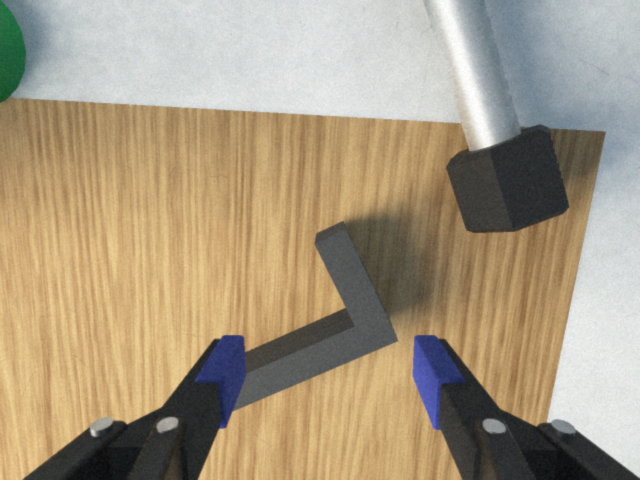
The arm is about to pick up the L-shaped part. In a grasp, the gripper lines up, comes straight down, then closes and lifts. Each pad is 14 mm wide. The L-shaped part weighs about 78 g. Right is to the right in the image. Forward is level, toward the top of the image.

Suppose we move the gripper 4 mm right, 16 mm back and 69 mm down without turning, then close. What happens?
A finger hits the L-shaped part on the way in.

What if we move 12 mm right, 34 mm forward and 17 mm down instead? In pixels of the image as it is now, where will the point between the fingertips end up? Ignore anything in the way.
(358, 252)

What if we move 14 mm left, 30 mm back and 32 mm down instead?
(297, 381)

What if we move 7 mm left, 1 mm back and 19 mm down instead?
(312, 335)

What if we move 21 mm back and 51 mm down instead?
(328, 343)

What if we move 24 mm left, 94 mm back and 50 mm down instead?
(282, 467)

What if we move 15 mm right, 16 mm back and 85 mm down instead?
(353, 308)

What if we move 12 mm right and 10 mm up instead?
(366, 372)

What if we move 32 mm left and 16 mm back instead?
(243, 394)
